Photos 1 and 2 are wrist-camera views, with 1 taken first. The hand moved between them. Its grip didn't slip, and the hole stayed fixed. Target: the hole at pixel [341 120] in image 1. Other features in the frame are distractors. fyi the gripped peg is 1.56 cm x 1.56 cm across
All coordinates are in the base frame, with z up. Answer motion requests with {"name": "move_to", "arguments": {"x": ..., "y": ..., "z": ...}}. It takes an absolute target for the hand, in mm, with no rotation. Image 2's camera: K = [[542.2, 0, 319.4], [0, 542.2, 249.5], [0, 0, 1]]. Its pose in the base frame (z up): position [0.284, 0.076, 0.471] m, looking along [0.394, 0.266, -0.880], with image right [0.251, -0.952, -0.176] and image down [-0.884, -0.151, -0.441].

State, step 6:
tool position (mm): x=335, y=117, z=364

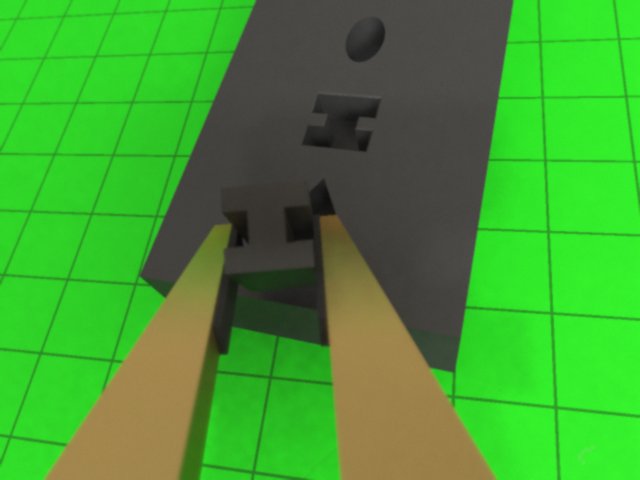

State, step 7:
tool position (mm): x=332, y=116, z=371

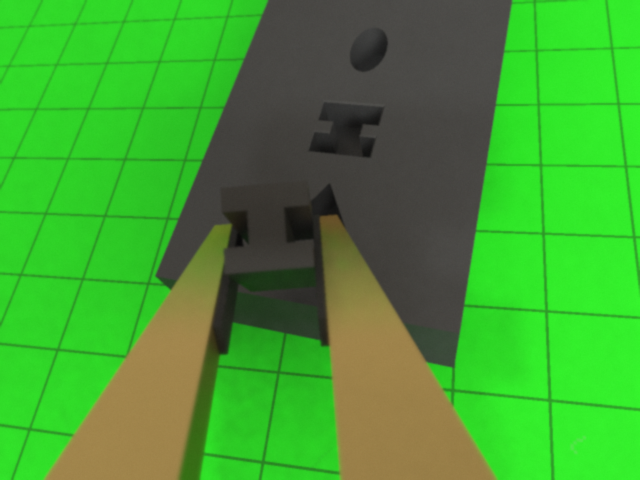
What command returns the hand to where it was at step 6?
{"name": "move_to", "arguments": {"x": 335, "y": 117, "z": 364}}
